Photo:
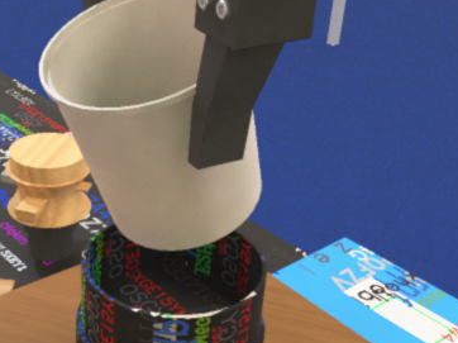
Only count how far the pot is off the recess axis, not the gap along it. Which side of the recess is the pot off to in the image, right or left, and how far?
Right, 2 mm

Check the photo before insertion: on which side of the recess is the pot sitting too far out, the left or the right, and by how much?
The right, 2 mm

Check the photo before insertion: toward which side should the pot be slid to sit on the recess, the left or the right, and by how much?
The left, 2 mm

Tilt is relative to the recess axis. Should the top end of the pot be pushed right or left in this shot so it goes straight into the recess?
Right.

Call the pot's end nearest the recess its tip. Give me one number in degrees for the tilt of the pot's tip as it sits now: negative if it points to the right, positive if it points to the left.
-15°

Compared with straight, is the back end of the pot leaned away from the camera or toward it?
Toward the camera

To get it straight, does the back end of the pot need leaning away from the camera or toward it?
Away from the camera

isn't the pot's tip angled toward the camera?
no

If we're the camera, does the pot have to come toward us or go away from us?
toward us

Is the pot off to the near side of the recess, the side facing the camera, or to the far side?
far

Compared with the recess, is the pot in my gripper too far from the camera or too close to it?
It's too far from the camera.
